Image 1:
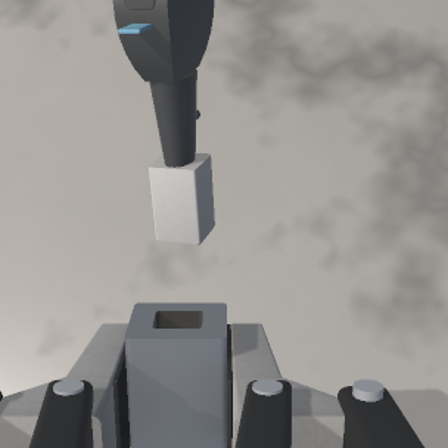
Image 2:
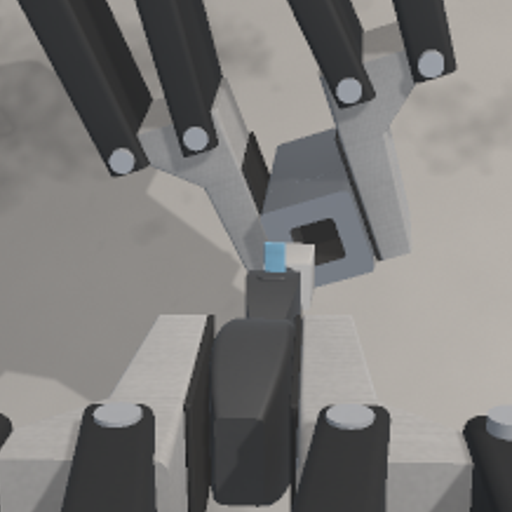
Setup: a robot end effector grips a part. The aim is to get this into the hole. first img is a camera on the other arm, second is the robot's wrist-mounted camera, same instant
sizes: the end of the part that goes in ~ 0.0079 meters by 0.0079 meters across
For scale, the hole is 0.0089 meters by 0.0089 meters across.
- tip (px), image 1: x=186, y=234
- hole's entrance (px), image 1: x=178, y=319
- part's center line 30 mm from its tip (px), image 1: x=170, y=45
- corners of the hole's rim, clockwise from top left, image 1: x=156, y=310, x=203, y=310, x=201, y=328, x=151, y=328
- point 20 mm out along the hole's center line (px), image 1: x=175, y=212
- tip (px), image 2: x=292, y=264
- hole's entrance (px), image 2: x=318, y=243
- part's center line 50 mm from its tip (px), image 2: x=264, y=371
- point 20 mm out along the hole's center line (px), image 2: x=312, y=292
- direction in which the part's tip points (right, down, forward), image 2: [0.09, -0.34, 0.93]
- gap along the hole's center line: 17.5 mm
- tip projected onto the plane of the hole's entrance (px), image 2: x=299, y=222
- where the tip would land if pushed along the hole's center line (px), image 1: x=188, y=330
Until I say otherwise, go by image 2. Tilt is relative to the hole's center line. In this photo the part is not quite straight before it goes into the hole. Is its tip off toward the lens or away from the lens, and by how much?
Away from the lens, 10°
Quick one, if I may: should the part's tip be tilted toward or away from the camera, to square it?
Toward
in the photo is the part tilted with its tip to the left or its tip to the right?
right
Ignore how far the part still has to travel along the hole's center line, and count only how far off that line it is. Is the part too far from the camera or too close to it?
Too close to the camera, by 3.8 mm.
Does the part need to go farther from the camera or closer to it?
Farther from the camera, by 3.8 mm.
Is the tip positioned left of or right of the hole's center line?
left
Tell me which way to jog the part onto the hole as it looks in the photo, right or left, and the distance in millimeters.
Right, 4.0 millimeters
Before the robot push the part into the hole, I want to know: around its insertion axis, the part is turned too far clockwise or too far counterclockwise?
Too far clockwise
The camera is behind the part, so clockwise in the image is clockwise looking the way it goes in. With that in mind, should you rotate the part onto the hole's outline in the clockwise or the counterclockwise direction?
Rotate it in the counterclockwise direction.
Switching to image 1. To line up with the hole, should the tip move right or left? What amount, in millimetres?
left, 1.7 mm
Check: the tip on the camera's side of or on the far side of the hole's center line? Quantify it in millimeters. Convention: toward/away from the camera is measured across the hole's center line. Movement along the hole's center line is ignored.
camera's side, 5.2 mm
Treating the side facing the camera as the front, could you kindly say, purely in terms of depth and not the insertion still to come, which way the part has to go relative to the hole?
Toward the back
